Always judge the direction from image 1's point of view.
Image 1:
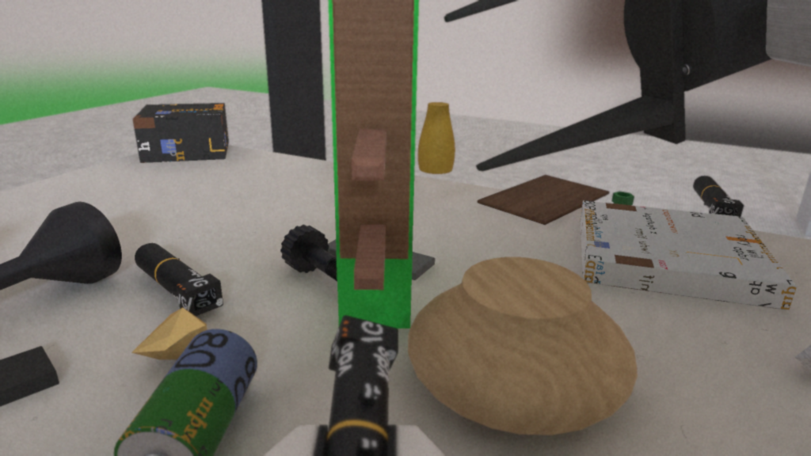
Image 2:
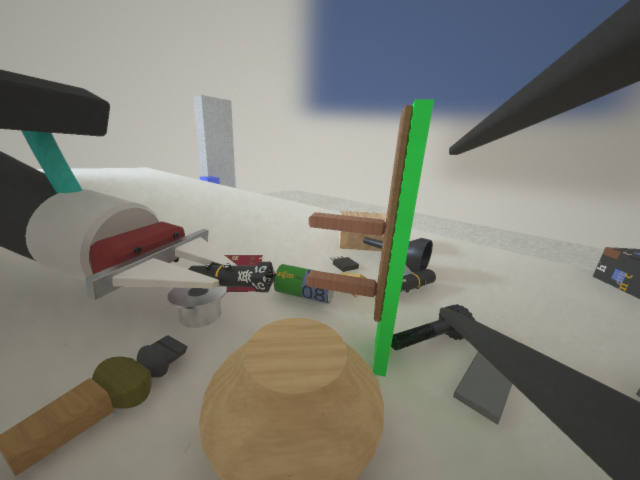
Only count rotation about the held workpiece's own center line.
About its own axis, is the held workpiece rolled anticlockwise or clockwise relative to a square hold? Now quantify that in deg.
clockwise, 18°

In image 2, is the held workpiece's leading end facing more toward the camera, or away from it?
toward

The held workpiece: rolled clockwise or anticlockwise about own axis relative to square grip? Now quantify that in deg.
clockwise, 18°
